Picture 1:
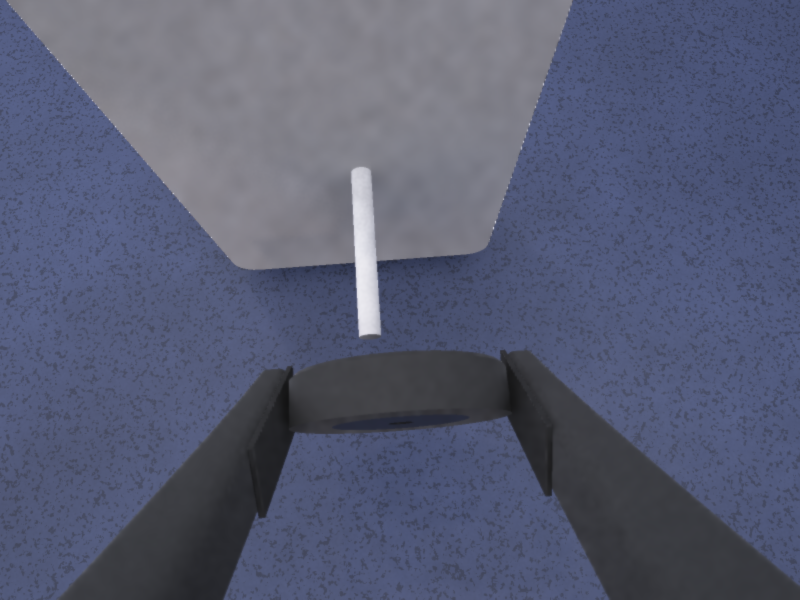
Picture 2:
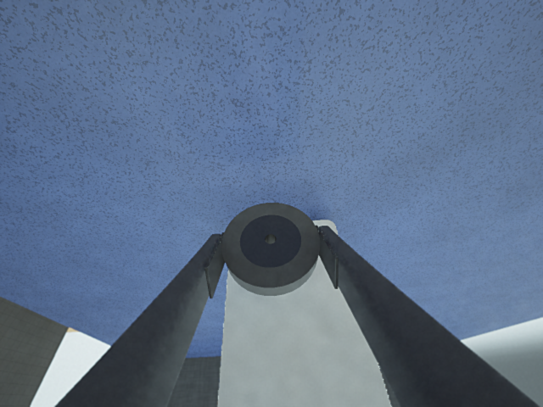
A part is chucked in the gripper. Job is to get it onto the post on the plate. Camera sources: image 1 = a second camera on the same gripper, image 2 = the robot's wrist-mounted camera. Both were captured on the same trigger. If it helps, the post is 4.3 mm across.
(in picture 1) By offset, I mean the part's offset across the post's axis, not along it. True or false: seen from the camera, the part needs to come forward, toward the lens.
True
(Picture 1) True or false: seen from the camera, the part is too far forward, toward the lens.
False
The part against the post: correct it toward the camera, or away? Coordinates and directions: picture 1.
toward the camera
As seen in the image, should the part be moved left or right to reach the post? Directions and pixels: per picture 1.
Left
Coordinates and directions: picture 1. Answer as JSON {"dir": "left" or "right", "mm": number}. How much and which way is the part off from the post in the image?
{"dir": "right", "mm": 4.8}
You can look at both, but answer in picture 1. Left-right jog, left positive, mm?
4.8 mm
